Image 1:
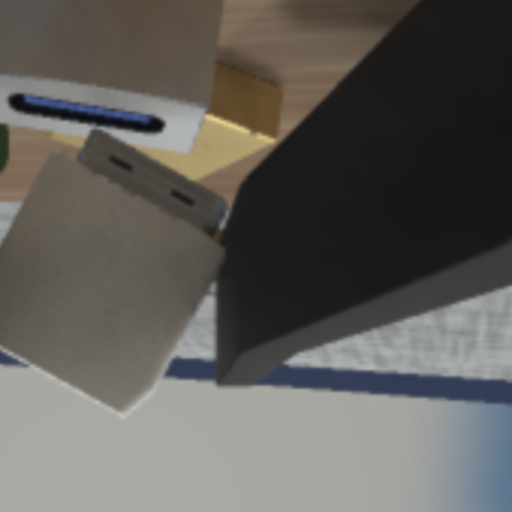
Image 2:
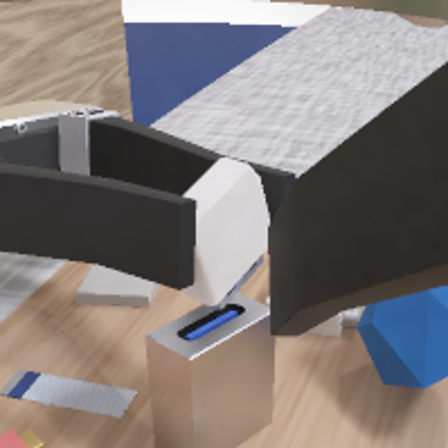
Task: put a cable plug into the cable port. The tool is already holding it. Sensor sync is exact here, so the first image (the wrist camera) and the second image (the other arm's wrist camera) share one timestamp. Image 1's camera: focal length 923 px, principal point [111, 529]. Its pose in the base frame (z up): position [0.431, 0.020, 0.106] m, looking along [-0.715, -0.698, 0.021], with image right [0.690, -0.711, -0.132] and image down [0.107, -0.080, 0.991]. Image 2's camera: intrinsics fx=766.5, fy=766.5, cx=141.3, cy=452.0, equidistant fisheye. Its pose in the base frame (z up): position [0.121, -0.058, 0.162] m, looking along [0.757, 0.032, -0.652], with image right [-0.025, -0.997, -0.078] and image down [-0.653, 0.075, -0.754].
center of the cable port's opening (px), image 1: [86, 114]
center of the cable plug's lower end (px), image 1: [160, 169]
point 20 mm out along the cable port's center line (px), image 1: [70, 239]
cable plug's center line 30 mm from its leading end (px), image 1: [70, 338]
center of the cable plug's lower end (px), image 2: [234, 281]
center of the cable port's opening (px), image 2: [211, 321]
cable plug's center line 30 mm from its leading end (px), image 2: [213, 208]
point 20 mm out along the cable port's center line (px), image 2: [209, 261]
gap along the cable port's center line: 7.7 mm
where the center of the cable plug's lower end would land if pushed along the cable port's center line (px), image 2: [235, 302]
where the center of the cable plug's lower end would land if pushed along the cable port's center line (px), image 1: [167, 121]
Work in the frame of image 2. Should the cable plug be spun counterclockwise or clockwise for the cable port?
Clockwise
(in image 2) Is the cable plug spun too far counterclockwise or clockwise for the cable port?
Counterclockwise
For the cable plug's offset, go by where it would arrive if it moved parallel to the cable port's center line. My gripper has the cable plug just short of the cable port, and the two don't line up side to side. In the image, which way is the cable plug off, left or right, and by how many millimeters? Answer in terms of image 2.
Right, 7.2 mm
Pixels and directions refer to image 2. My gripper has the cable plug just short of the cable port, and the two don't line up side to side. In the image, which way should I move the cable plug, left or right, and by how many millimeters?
Left, 7.2 mm
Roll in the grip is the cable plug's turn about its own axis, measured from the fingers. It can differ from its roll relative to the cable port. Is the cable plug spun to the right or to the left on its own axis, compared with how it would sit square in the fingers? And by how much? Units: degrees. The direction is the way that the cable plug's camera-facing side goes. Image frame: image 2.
right, 1 deg
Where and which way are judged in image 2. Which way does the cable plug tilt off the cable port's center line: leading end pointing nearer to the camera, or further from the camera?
further
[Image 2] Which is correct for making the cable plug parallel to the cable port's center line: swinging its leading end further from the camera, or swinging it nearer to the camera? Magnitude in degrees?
nearer, 19 deg
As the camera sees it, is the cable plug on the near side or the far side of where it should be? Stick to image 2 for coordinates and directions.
the far side
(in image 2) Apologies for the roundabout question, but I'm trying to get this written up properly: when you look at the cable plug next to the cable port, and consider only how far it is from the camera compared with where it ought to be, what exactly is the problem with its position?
It's too far from the camera
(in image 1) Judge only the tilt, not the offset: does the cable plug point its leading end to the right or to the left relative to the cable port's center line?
right
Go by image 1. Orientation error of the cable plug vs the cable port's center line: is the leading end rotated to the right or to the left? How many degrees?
right, 21 deg
